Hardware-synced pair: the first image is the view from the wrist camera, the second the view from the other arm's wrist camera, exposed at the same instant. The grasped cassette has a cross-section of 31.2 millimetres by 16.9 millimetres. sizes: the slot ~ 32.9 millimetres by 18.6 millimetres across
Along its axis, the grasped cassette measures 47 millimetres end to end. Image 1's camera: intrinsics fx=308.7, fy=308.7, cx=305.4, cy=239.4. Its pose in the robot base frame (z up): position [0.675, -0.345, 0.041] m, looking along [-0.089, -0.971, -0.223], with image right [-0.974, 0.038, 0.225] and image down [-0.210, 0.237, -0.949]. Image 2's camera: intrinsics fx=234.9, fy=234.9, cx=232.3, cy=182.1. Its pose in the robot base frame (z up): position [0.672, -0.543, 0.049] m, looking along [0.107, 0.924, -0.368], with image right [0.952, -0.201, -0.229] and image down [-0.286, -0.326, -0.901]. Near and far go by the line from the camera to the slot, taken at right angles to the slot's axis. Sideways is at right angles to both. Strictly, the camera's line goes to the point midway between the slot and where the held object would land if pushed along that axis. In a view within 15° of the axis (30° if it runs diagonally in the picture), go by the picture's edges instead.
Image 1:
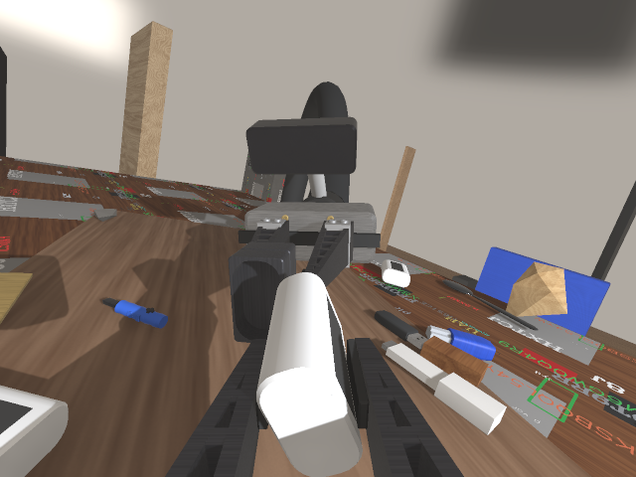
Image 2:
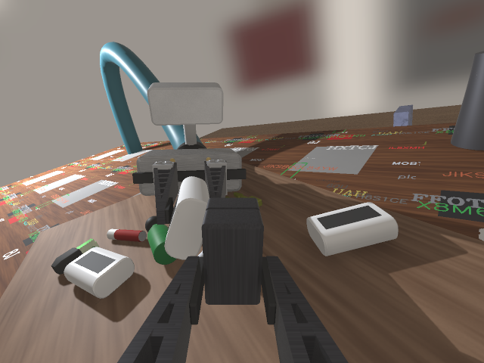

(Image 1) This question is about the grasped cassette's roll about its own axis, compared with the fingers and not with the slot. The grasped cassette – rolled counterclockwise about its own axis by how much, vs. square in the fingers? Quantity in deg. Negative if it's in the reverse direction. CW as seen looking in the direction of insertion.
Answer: 20

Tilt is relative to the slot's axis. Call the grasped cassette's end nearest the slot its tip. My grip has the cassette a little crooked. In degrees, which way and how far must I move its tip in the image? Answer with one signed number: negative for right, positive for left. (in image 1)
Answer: -10°

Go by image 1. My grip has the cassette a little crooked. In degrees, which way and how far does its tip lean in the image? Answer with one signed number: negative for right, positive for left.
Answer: 10°

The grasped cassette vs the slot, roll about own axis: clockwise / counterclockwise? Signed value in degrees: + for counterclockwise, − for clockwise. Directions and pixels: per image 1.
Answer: 20

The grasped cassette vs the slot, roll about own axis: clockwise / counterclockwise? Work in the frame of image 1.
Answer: counterclockwise
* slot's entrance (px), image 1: [257, 302]
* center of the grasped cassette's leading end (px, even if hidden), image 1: [310, 311]
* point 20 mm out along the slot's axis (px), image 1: [237, 330]
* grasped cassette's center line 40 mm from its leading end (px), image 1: [311, 403]
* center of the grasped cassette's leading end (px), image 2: [188, 230]
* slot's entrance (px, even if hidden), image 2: [232, 233]
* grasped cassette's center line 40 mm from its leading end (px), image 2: [190, 202]
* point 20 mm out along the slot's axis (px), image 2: [232, 213]
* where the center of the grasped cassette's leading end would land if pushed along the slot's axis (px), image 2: [187, 234]
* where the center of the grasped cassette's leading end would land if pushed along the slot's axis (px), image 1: [311, 307]

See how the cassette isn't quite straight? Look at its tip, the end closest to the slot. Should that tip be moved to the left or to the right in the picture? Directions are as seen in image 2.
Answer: Left

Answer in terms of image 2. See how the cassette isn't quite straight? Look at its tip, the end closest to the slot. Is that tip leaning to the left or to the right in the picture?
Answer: Right
